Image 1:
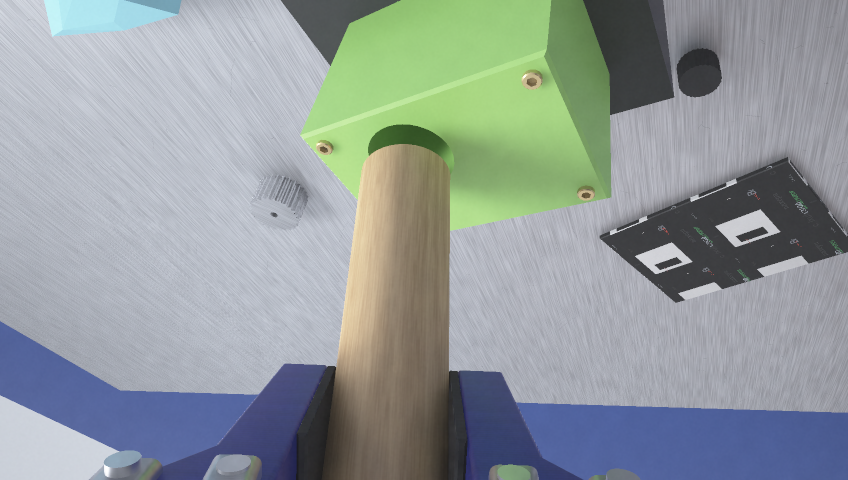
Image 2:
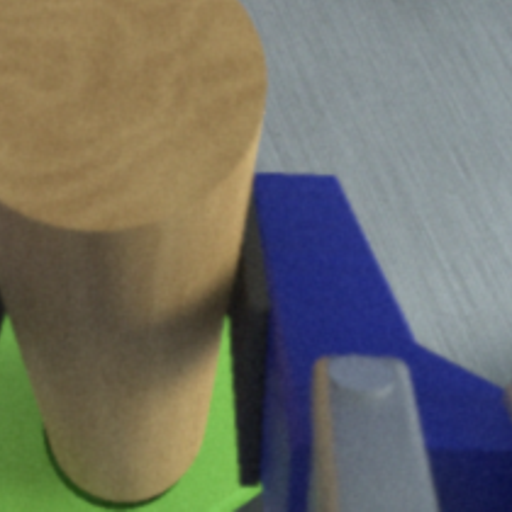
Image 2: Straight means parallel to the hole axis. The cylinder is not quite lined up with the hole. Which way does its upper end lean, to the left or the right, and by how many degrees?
To the left, 8.4°
